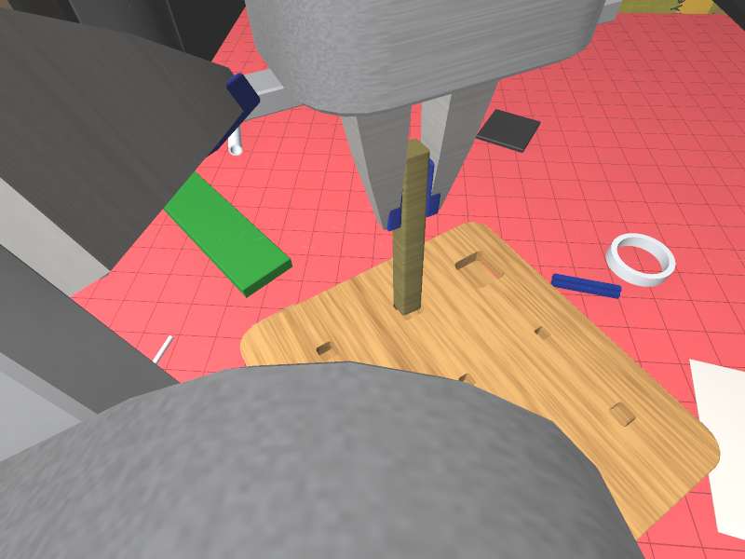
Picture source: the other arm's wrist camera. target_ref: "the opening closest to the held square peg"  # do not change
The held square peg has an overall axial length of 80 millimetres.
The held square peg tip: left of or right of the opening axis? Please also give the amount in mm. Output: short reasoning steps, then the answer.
Bottom at (406, 304), opening at (408, 307)
Gap along the axis ≈ 3.1 mm
Pushed straight in, it lands at (406, 308)
Its miss has a component of 1.7 px left
Scale that way ≈ 2.12 px/mm
Offset = 1.7 / 2.12 = 0.8 mm
Answer: 0.8 mm left
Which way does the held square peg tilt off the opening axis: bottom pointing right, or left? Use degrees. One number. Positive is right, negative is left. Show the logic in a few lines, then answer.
Bottom at (406, 304)
50 mm back along its center line: (408, 220)
If it were straight, that would be at (413, 230)
The difference has a component of 6.1 px left
At about 2.66 px/mm, that's 6.1 / 2.66 = 2.3 mm
Its top leans asin(2.3 / 50) = 3° that way, so its bottom points right
Answer: +3
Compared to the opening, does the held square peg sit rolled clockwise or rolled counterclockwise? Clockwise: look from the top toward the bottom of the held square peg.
Clockwise
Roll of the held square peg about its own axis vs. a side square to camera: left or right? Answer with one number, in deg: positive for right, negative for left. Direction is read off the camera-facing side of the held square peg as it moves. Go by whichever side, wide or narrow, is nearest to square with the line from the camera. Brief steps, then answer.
Across its bottom, its midline runs from (397, 308) to (416, 300)
Square to the camera, that would run from (396, 304) to (417, 305)
So it's rolled about 30° right
Answer: +30
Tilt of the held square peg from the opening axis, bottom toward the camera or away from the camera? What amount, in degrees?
6° toward
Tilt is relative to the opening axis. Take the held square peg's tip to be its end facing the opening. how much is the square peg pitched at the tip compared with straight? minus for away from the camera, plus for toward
+6°
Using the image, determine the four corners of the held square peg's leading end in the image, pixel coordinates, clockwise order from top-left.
(392, 301), (411, 293), (421, 308), (402, 316)
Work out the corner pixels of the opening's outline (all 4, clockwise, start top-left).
(391, 304), (411, 293), (425, 310), (405, 321)
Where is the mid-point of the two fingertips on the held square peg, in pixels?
(409, 217)
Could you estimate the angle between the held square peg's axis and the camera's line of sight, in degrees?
40
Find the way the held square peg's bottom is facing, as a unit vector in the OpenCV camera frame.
[0.05, 0.68, 0.73]
